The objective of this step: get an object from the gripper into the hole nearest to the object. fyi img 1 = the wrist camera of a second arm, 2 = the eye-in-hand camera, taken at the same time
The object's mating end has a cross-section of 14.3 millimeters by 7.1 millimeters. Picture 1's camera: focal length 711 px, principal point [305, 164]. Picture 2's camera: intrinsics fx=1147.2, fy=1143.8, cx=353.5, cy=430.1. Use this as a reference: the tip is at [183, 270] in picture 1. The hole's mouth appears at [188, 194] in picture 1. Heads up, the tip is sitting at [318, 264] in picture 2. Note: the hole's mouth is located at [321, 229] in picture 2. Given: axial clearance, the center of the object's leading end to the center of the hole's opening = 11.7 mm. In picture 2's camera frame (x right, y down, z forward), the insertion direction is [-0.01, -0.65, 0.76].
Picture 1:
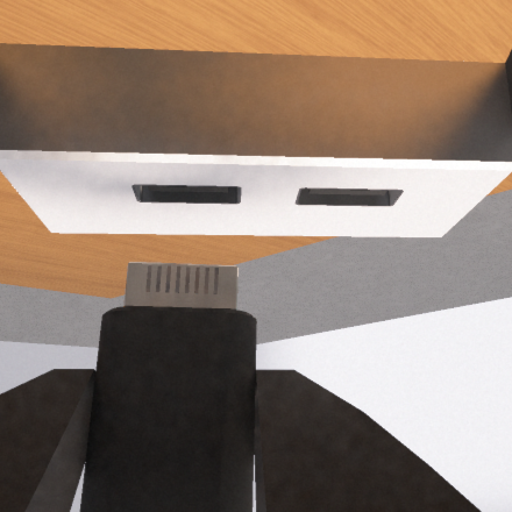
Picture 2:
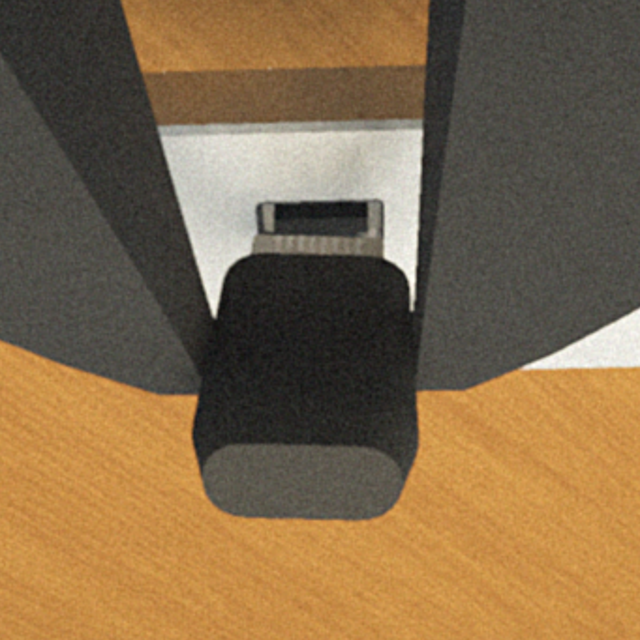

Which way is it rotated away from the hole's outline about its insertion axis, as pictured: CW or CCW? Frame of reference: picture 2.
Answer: CW
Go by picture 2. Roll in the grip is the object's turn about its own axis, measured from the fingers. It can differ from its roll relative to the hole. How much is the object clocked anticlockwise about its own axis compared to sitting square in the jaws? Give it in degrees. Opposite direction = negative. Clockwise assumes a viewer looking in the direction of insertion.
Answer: -3
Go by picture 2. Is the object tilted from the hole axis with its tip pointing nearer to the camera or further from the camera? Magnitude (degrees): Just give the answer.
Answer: further, 4°
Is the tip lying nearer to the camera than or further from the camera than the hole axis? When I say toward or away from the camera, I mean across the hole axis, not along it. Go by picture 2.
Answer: nearer
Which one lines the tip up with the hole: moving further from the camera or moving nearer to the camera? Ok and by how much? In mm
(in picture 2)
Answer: further, 3 mm
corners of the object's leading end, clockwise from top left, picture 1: [127, 260], [238, 265], [235, 279], [131, 275]
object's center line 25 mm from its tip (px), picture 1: [170, 471]
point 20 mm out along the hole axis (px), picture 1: [181, 335]
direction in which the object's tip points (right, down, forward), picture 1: [-0.01, -0.91, 0.42]
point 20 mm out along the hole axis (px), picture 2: [318, 326]
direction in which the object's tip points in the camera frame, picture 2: [0.01, -0.60, 0.80]
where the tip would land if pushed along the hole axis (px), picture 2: [320, 211]
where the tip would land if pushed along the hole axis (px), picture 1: [187, 188]
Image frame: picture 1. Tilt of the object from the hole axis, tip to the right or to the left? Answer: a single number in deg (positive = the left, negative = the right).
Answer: -1
